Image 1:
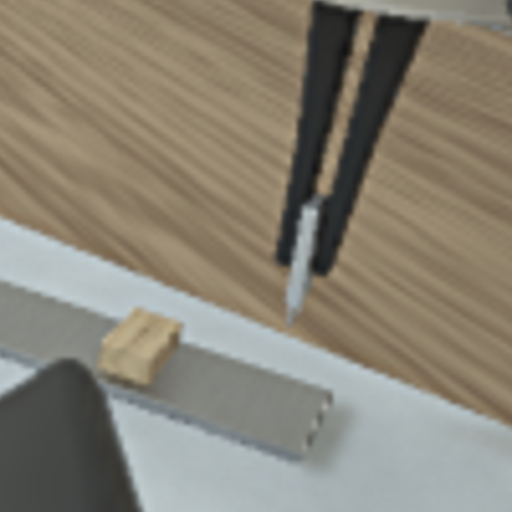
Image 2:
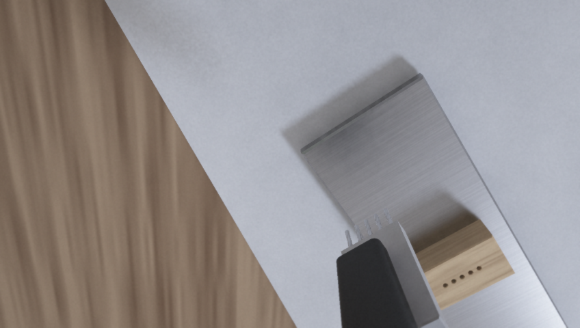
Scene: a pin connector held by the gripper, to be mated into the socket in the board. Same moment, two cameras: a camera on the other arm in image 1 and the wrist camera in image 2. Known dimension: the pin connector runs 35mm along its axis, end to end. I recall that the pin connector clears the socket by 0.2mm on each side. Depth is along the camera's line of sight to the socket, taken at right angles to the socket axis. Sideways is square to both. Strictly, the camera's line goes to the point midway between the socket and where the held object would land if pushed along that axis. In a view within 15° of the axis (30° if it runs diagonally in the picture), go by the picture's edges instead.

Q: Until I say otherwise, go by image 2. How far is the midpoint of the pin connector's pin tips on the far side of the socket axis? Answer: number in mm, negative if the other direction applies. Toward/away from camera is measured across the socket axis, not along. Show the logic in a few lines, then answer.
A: Image 2: tip at (366, 220), socket at (462, 277)
Image 1: tip at (292, 320), socket at (144, 331)
Let g be the gap along the axis, d the offset away from image 2's camera, and s the offset to the right in image 2
s ≈ -15.6 mm
In image 2 it looks -19.4 mm out along the axis: 0.66 g + 0.74 d + 0.06 s = -19.4
In image 1 it looks 38.7 mm across the axis (right is positive): -0.92 d - 0.39 s = 38.7
Solving: g = 11.8 mm, d = -35.5 mm
So: -35.5

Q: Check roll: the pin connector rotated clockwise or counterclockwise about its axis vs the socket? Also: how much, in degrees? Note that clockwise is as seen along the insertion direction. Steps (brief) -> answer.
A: Across its tip, its midline runs from (345, 232) to (387, 208)
Matched to the socket, that would run from (345, 232) to (387, 208)
So it's rolled about 0°
So: 0°
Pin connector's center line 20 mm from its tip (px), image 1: (306, 254)
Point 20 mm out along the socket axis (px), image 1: (156, 268)
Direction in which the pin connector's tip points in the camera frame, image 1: [-0.04, 0.89, 0.46]
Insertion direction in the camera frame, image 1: [-0.09, 0.87, 0.48]
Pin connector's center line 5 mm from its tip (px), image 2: (370, 233)
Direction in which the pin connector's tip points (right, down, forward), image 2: [-0.03, -0.44, 0.90]
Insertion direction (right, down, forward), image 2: [0.00, -0.39, 0.92]
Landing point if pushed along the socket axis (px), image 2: (358, 196)
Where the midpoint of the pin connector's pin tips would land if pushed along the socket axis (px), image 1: (282, 358)

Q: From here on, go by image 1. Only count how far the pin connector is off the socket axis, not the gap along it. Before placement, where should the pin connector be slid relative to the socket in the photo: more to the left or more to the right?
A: It should be slid more to the left.

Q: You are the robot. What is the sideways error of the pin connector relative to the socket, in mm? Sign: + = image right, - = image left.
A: +38.6 mm
